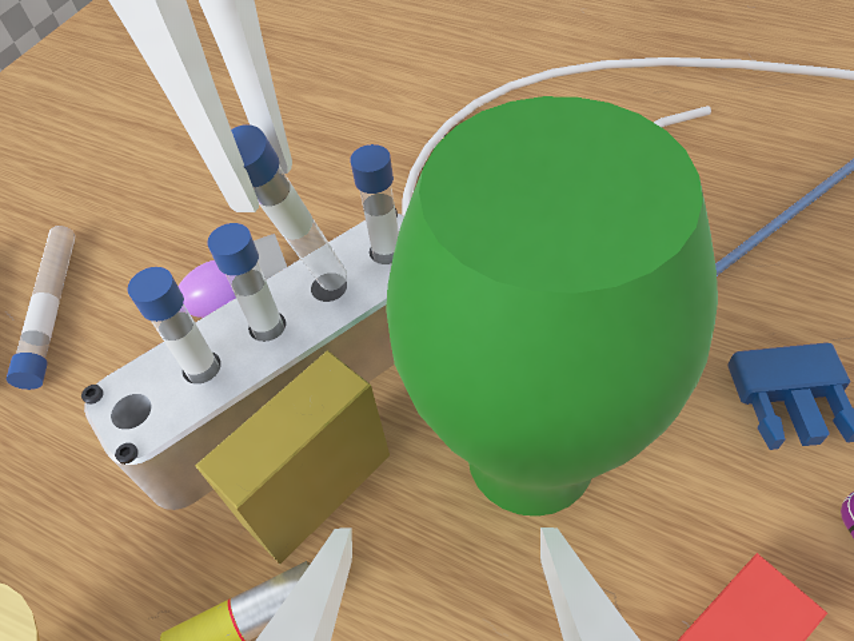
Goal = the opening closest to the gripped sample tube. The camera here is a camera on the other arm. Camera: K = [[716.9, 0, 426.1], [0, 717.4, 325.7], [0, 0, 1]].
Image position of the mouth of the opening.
(328, 287)
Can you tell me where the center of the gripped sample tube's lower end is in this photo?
(333, 277)
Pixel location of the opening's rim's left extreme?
(311, 292)
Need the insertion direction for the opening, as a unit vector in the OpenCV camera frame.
[0.08, 0.58, 0.81]
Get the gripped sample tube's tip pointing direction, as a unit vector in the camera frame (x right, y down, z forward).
[0.17, 0.36, 0.92]
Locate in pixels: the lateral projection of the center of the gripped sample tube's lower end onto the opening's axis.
(327, 282)
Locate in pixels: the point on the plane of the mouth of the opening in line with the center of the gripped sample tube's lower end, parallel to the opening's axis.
(334, 282)
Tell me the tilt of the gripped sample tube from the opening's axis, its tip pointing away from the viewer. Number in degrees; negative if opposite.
+12
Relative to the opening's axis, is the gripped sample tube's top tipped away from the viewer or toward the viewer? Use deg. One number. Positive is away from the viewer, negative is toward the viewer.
-12
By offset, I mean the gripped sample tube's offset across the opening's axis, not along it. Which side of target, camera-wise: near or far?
Far.
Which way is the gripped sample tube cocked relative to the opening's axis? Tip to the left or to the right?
Right
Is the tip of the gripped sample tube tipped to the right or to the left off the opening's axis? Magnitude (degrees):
10° right
